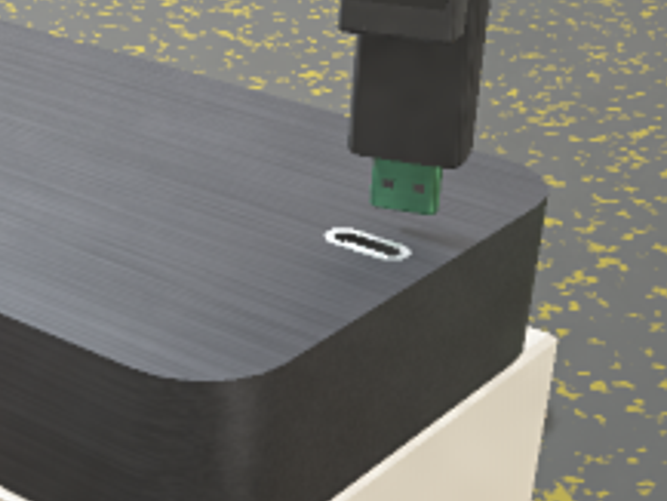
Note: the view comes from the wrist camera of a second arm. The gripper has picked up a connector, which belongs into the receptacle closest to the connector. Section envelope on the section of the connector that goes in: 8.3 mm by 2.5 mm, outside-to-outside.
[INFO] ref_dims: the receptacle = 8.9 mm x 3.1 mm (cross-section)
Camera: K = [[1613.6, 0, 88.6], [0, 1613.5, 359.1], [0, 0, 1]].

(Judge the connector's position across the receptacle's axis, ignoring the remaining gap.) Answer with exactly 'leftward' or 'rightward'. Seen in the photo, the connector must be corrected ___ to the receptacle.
leftward
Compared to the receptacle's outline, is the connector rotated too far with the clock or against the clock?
against
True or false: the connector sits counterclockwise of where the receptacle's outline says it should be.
True.
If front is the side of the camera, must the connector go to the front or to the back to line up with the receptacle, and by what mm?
To the front, 6.1 mm.
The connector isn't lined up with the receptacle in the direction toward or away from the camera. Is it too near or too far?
Too far
